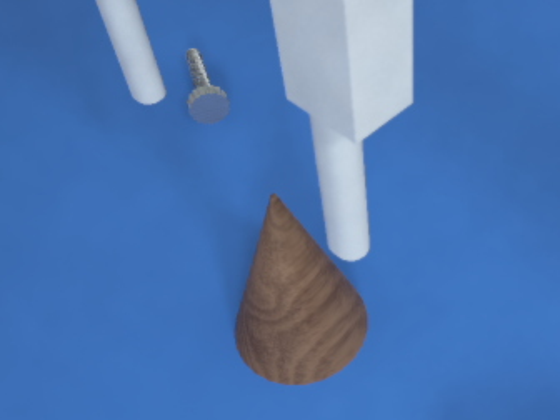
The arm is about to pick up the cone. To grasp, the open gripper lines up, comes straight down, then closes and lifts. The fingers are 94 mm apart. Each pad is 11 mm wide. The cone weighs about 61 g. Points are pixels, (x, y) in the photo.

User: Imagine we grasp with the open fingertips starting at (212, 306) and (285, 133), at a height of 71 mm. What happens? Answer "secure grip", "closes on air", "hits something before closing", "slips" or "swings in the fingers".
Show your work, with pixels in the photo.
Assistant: Way in: clear.
Between the pads: nothing. They close 1 mm to the side of it.
Answer: closes on air
